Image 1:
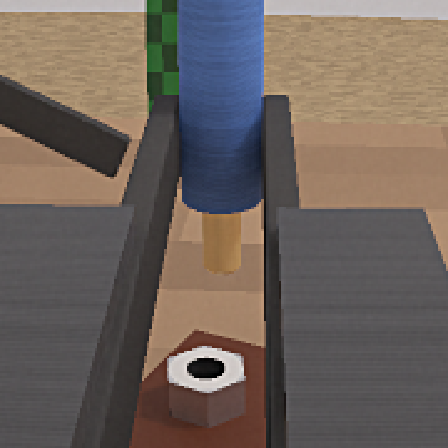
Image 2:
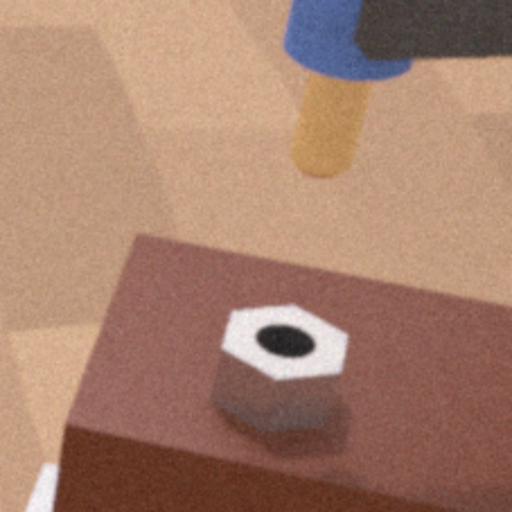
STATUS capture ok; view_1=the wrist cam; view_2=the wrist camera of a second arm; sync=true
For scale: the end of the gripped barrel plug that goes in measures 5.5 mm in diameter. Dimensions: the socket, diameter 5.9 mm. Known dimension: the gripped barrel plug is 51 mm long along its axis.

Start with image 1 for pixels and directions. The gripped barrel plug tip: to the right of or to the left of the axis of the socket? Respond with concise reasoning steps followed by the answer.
Lower end at [222, 268], socket at [205, 368]
Gap along the axis ≈ 17.0 mm
Pushed straight in, it lands at [223, 369]
Its miss has a component of 17.1 px right
Scale that way ≈ 6.72 px/mm
Offset = 17.1 / 6.72 = 2.5 mm
Answer: right

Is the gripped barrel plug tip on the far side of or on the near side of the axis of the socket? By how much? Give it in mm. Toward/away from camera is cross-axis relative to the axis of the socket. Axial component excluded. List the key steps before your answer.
Image 1: lower end at [222, 268], socket at [205, 368]
Image 2: lower end at [318, 167], socket at [285, 341]
Let g be the gap along the axis, d the offset away from image 1's camera, and s the offset to the right in image 1
s ≈ 2.6 mm
In image 1 it looks 14.0 mm out along the axis: 0.83 g + 0.55 d - 0.01 s = 14.0
In image 2 it looks -1.0 mm across the axis (right is positive): -0.88 d - 0.48 s = -1.0
Solving: g = 17.1 mm, d = -0.3 mm
Answer: near side, 0.3 mm

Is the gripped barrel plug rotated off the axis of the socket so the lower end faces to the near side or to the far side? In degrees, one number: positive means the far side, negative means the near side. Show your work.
If it were straight, the gripped barrel plug would be seen about 62° from end-on
It's seen about 62° from end-on
Its tail end leans 62 - 62 = 0°
Answer: 0
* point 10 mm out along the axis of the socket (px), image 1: [204, 311]
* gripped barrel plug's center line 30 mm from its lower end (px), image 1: [221, 62]
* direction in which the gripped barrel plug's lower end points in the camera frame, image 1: [0.00, 0.93, 0.35]
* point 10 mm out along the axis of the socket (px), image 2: [308, 250]
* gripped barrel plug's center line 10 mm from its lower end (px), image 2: [345, 62]
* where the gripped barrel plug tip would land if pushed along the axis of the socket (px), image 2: [278, 326]

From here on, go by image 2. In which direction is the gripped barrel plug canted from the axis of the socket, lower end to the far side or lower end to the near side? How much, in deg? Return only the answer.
0°
